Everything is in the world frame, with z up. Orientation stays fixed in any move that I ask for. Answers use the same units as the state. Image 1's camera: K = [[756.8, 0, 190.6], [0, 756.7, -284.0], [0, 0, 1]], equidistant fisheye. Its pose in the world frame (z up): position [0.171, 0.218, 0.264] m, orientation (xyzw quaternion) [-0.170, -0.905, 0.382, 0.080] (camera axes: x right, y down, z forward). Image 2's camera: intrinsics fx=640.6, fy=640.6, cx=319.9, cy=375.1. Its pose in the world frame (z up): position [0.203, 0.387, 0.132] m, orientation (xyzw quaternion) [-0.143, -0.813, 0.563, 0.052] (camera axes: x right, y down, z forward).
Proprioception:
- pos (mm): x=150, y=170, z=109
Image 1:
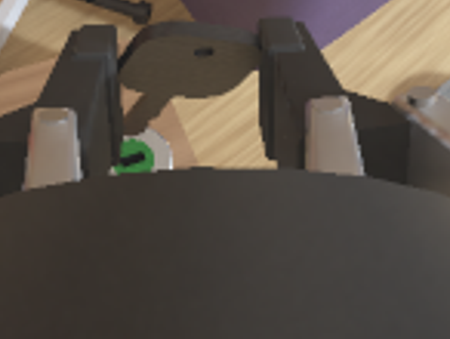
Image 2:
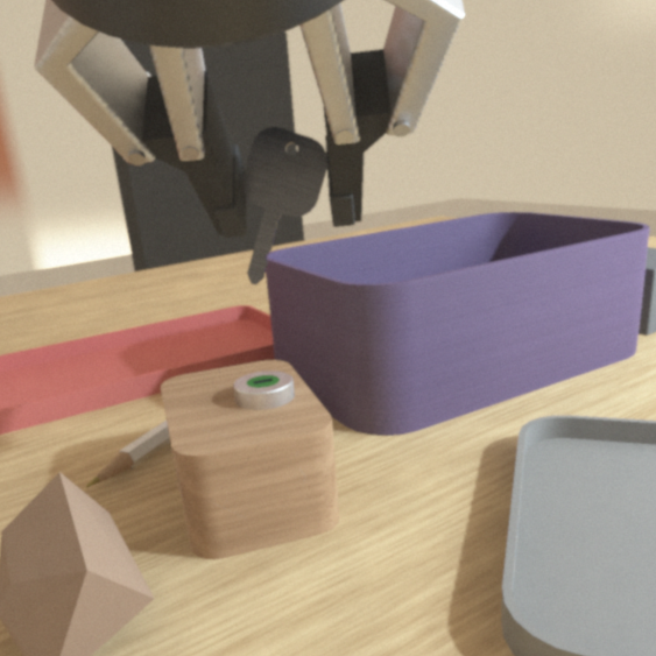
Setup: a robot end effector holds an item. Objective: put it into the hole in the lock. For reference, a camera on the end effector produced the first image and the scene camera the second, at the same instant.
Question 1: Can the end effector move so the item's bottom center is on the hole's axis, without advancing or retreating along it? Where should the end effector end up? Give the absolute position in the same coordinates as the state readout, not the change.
x=151, y=169, z=109

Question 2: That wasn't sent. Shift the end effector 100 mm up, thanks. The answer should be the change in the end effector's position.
x=0, y=0, z=100
